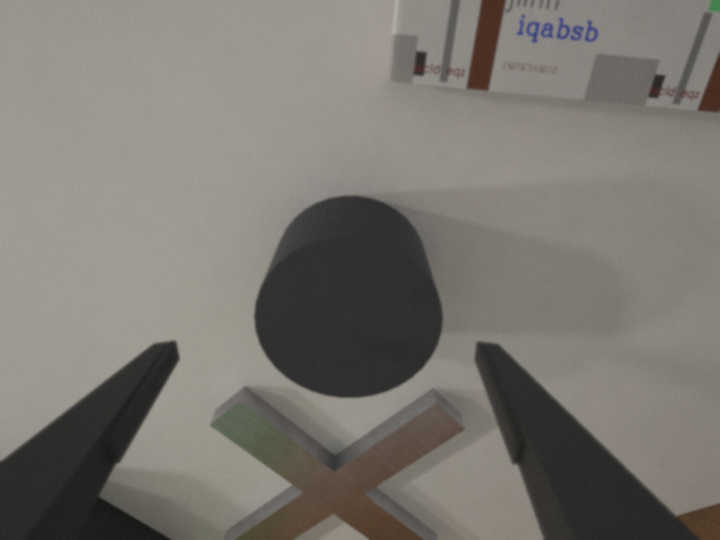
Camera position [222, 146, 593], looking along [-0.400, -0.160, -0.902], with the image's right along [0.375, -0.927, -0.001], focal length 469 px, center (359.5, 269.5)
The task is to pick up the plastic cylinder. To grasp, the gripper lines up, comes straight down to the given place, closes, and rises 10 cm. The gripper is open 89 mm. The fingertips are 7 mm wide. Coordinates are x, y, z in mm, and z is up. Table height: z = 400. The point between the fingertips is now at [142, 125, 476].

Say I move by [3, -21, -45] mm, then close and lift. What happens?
A finger hits the plastic cylinder on the way in.
